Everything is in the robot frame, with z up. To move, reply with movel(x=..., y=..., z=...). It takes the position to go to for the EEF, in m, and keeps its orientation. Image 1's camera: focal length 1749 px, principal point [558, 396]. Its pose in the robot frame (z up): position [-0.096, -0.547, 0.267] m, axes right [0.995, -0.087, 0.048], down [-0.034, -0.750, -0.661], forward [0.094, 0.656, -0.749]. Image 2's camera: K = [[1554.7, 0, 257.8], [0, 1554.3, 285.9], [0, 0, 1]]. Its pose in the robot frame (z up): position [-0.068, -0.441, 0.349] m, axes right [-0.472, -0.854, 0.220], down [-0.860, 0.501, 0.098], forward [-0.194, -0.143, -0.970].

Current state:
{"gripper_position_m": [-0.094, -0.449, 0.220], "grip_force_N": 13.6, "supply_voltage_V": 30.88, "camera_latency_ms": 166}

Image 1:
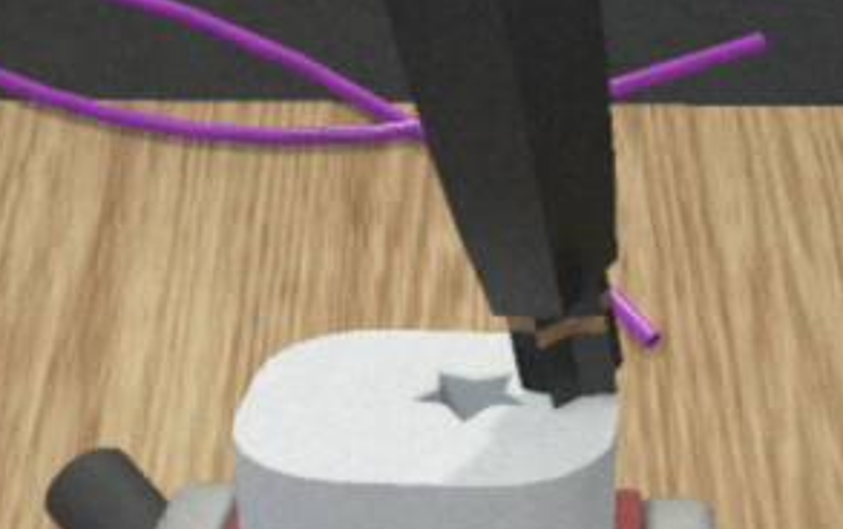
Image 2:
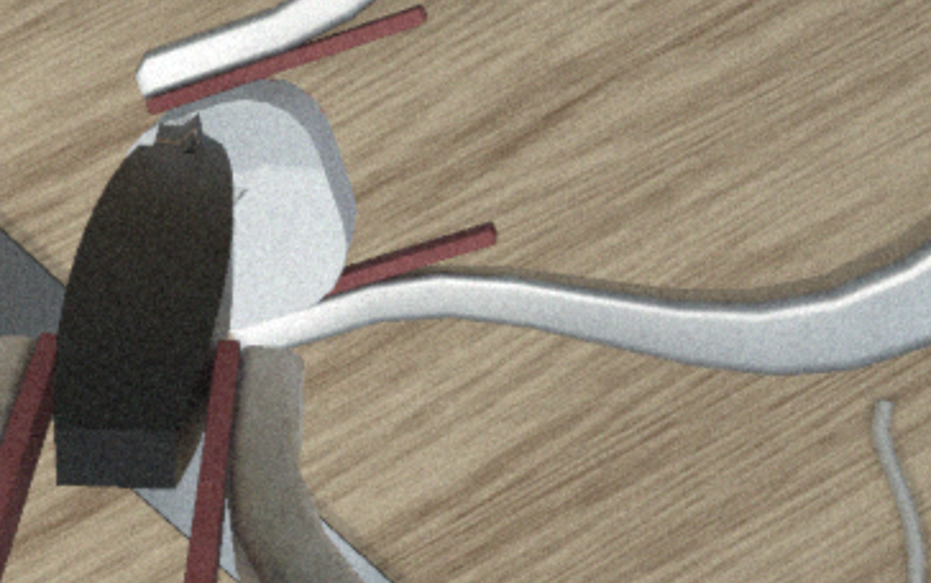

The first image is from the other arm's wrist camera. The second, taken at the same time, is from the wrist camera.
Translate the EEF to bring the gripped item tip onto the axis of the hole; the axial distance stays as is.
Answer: movel(x=-0.101, y=-0.448, z=0.220)

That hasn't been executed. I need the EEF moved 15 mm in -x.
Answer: movel(x=-0.109, y=-0.449, z=0.220)
